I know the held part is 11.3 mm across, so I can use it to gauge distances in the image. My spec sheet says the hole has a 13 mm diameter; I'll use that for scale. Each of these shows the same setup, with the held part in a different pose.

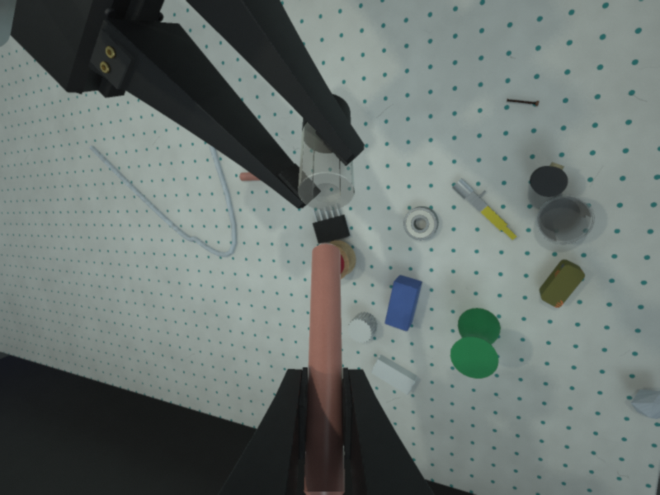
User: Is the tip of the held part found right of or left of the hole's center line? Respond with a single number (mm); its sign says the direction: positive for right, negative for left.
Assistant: 0.0
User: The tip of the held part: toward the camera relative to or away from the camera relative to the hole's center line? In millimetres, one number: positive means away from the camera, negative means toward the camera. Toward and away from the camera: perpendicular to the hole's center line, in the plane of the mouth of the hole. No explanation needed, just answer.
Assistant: 0.0
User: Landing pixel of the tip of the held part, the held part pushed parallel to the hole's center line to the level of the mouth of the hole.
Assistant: (326, 193)

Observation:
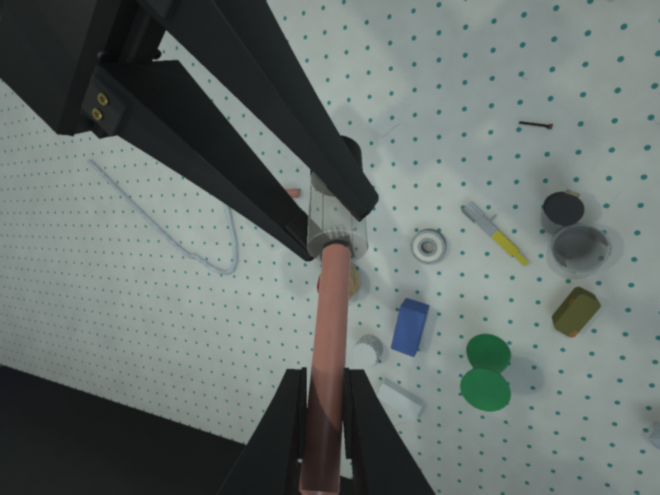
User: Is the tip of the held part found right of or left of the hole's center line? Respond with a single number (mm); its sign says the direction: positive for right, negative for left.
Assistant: -0.2
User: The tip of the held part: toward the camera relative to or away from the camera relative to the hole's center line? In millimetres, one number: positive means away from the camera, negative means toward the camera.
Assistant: -3.2
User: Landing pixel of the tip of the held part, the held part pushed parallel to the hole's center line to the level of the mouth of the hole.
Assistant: (337, 244)

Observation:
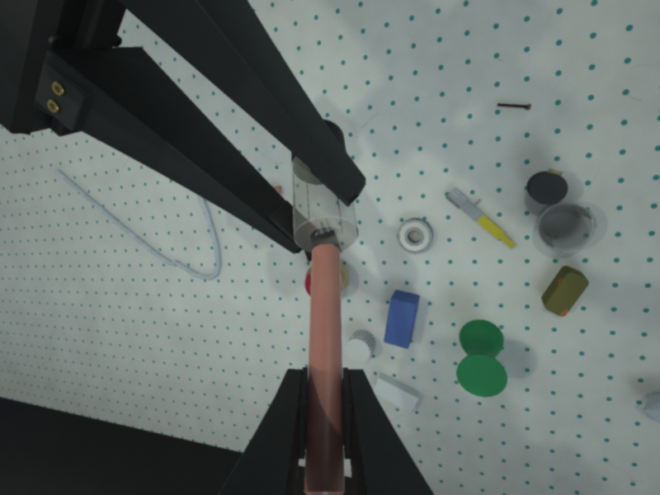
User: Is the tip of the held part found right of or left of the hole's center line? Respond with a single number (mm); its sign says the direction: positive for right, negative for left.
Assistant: -0.6
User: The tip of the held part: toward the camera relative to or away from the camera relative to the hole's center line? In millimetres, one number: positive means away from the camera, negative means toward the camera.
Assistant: 6.5
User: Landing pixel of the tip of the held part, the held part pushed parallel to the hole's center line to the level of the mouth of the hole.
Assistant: (325, 246)

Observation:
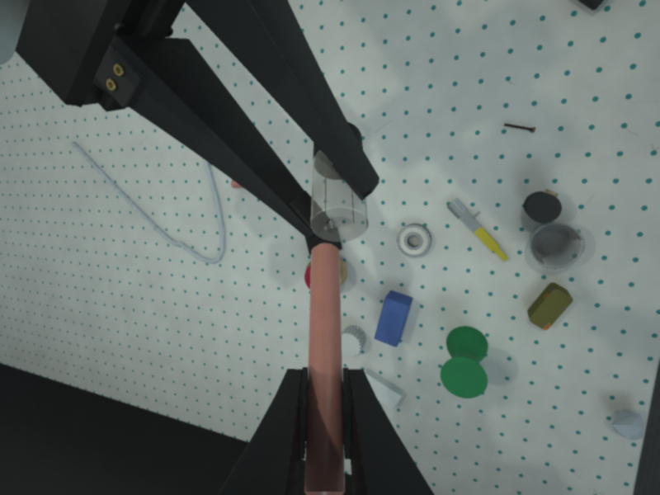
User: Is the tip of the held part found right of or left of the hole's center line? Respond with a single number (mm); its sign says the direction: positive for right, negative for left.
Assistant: -6.0
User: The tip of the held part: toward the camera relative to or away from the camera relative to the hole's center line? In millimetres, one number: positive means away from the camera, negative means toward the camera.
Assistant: -5.2
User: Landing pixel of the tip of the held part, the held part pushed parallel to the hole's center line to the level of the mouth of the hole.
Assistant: (325, 218)

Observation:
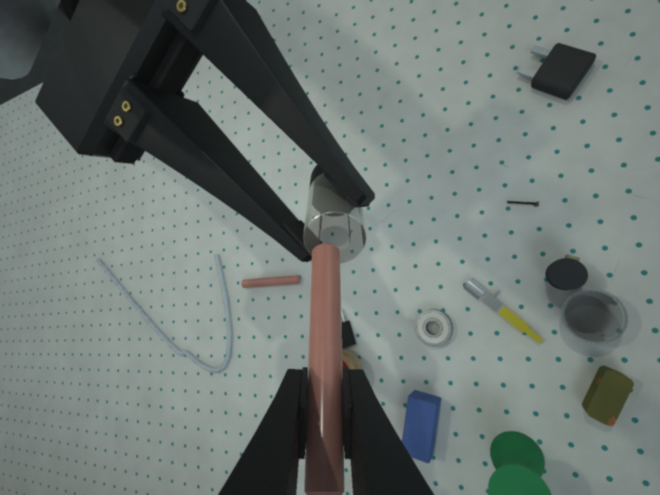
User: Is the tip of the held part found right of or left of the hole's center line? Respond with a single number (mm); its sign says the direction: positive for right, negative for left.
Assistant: -3.4
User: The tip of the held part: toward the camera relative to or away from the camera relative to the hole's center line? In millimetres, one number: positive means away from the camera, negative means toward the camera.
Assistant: 3.2
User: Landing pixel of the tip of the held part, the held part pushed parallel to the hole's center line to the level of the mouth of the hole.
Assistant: (326, 246)

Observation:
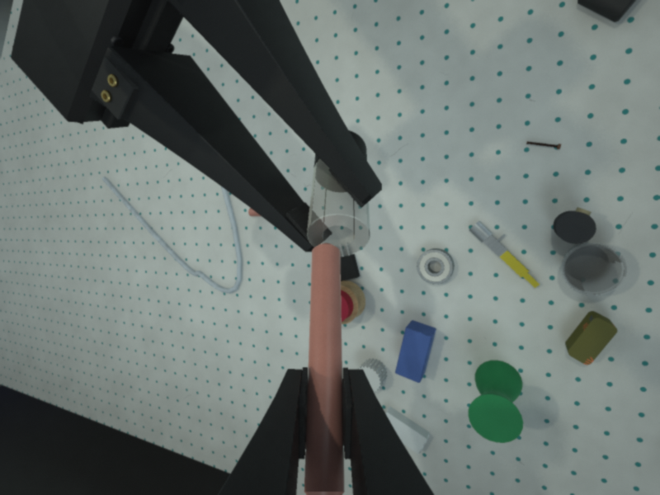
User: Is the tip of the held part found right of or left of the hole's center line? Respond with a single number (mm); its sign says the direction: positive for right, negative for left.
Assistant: -4.8
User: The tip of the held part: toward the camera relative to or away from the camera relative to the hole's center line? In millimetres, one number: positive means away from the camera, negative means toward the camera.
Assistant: 3.9
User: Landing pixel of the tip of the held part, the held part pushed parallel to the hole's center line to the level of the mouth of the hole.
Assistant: (326, 242)

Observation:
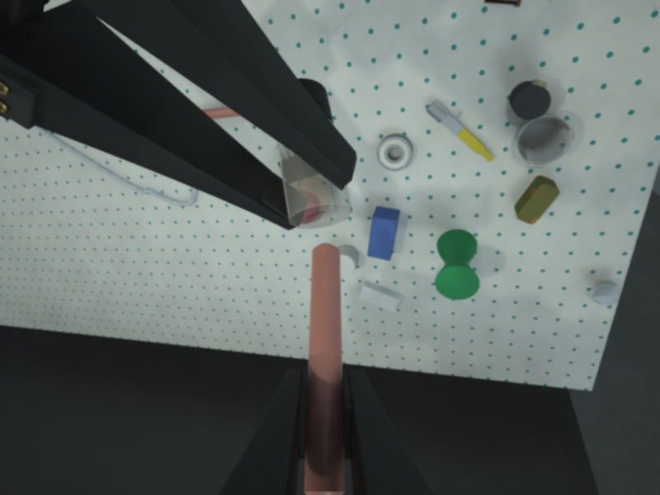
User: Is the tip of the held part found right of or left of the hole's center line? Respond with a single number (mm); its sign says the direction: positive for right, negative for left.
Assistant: -0.4
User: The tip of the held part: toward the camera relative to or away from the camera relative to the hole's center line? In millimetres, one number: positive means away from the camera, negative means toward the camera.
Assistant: 6.2
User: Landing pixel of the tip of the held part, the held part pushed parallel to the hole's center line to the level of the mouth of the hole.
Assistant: (321, 222)

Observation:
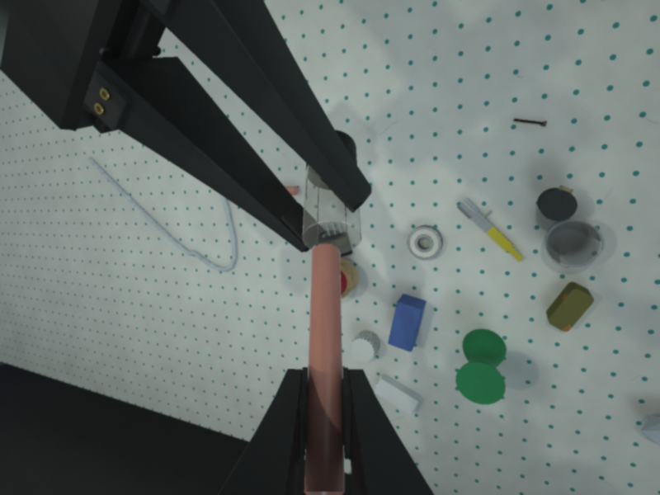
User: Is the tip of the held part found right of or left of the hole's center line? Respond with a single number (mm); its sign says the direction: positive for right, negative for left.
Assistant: -2.5
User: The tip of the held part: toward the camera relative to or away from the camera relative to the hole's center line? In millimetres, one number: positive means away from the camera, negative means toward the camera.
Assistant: -5.2
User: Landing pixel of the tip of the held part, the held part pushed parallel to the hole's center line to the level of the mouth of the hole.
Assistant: (326, 232)
